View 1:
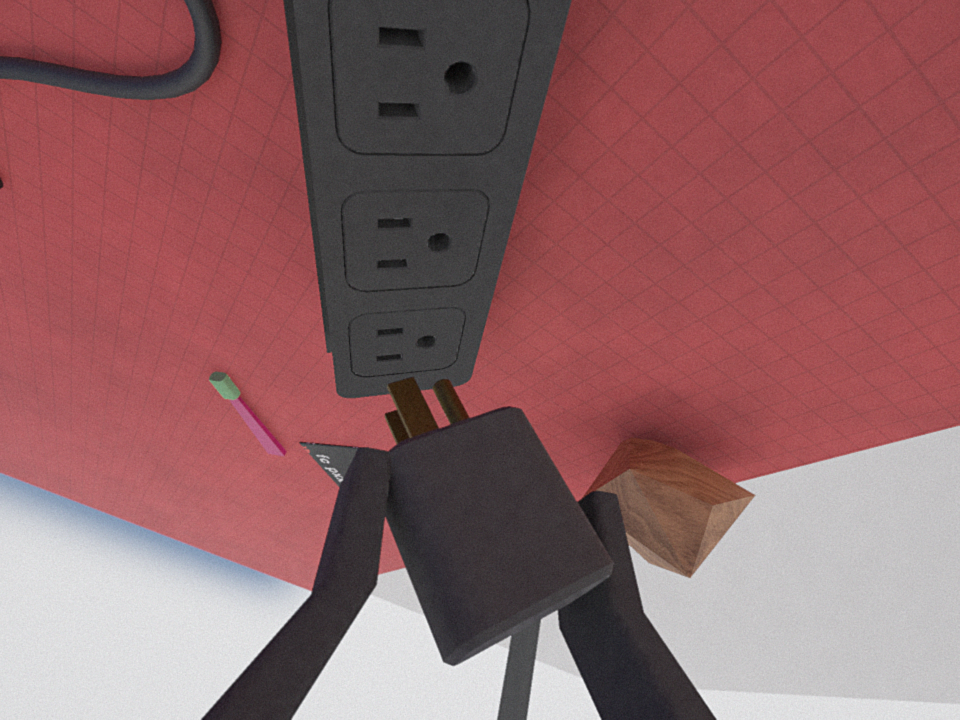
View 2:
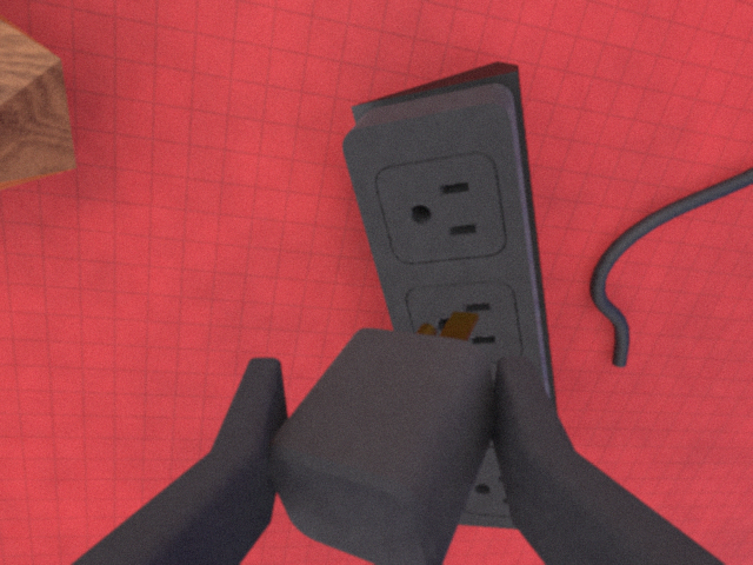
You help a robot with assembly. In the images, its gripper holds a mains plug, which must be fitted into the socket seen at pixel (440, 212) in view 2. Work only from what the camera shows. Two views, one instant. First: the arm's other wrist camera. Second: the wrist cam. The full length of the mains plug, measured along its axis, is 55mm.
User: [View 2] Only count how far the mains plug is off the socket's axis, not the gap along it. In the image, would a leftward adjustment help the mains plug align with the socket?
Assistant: Yes

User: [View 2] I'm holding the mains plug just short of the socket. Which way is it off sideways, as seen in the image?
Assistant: Right.

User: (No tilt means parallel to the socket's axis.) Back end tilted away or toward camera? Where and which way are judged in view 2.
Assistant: away

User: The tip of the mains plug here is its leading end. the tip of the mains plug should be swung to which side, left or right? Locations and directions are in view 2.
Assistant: left

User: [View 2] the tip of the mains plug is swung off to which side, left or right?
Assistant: right

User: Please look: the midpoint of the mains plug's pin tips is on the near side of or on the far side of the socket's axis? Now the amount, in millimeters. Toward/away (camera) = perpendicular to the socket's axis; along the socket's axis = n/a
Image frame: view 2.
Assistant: Far side, 18 mm

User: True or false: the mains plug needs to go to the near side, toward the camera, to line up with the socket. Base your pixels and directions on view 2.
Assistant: True

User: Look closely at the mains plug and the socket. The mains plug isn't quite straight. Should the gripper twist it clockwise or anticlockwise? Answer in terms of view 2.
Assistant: anticlockwise

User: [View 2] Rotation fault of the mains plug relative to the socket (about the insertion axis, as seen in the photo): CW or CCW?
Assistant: CW

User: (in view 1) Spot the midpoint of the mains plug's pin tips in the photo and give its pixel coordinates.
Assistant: (418, 390)

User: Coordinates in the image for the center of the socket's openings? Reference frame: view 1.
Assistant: (407, 344)

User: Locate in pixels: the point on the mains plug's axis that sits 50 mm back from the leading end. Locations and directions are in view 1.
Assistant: (518, 593)

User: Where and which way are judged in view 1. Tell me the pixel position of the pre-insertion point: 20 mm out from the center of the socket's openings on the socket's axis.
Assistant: (418, 400)

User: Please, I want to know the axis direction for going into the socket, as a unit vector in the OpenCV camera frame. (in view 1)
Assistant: [-0.23, -0.81, 0.54]

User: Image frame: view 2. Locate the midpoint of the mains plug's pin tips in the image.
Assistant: (450, 332)

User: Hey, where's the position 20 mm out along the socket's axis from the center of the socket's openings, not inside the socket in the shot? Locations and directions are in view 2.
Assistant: (429, 246)

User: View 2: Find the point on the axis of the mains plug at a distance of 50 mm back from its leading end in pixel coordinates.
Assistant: (358, 493)

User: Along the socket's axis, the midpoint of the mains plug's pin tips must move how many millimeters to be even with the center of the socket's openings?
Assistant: 29 mm

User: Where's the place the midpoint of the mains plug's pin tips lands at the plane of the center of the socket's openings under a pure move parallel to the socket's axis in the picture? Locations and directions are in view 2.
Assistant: (463, 272)

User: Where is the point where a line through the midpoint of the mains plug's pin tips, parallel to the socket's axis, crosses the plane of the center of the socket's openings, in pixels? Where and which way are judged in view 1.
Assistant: (399, 299)
